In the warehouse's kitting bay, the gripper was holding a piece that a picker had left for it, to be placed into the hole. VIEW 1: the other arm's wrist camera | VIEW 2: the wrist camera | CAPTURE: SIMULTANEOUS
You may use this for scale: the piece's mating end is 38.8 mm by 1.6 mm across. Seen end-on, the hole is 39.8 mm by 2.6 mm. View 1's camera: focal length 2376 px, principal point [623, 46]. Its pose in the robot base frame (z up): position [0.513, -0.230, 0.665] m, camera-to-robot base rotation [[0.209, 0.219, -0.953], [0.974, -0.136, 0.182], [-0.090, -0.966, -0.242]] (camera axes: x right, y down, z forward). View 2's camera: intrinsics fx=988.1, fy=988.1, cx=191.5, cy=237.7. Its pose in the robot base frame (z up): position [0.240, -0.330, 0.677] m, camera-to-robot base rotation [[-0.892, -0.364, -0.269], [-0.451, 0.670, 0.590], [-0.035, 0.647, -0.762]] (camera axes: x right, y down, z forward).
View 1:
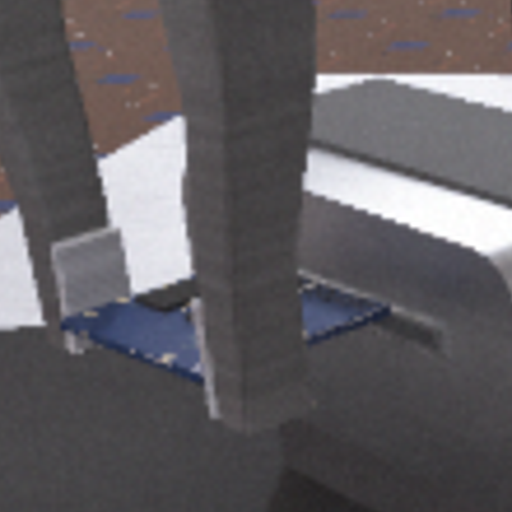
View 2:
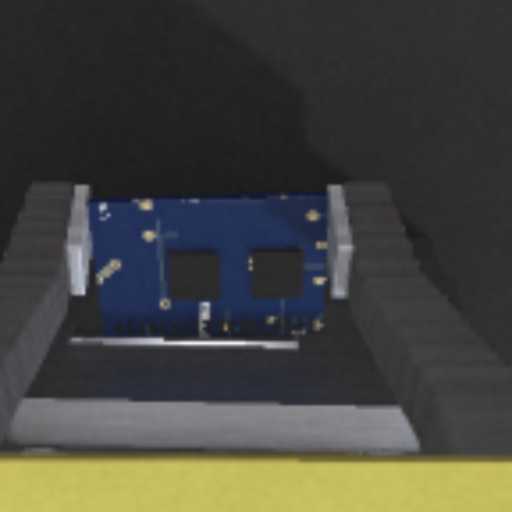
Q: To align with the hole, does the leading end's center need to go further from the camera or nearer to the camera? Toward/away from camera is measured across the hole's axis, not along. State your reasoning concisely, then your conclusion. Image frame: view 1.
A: View 1: leading end at [313, 286], hole at [358, 310]
View 2: leading end at [212, 333], hole at [184, 332]
Let g be the gap along the axis, d the offset away from view 1's camera, and s the offset downward in view 1
s ≈ -5.4 mm
In view 1 it looks 4.9 mm out along the axis: 0.88 g + 0.48 d = 4.9
In view 2 it looks 5.2 mm across the axis (right is positive): 0.95 d - 0.33 s = 5.2
Solving: g = 3.6 mm, d = 3.6 mm
=> Nearer
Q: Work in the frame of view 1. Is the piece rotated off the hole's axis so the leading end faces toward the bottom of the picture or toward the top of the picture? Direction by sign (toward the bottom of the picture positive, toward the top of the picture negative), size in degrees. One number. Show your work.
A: Leading end at [313, 286]
30 mm back along its center line: [132, 349]
If it were straight, that would be at [128, 347]
The difference has a component of 3.3 px toward the bottom of the picture
At about 7.29 px/mm, that's 3.3 / 7.29 = 0.5 mm
Its tail end leans asin(0.5 / 30) = 1° that way, so its leading end points toward the top of the picture
=> -1
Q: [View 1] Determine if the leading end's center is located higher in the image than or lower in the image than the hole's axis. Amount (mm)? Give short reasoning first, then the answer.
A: Leading end at [313, 286], hole at [358, 310]
Gap along the axis ≈ 3.7 mm
Pushed straight in, it lands at [335, 278]
Its miss has a component of 37.3 px toward the top of the picture
Scale that way ≈ 6.9 px/mm
Offset = 37.3 / 6.9 = 5.4 mm
=> 5.4 mm higher
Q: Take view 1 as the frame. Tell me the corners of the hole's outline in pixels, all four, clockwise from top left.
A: [285, 273], [435, 333], [437, 350], [287, 289]
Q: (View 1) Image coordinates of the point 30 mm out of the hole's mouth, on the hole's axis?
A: [174, 373]
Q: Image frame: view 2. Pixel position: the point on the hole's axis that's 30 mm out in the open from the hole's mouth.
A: [182, 205]
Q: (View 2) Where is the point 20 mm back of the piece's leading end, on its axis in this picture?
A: [209, 249]
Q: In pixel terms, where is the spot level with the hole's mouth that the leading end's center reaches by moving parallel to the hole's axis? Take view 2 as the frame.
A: [212, 347]
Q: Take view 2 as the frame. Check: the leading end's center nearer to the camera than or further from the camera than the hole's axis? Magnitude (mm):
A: 3.8 mm nearer
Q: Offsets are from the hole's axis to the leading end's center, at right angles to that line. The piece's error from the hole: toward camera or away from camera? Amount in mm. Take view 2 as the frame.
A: Toward camera, 3.8 mm.
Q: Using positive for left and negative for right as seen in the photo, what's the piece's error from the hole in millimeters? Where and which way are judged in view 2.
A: -5.2 mm
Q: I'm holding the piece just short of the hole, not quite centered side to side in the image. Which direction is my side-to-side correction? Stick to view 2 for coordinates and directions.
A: Leftward.
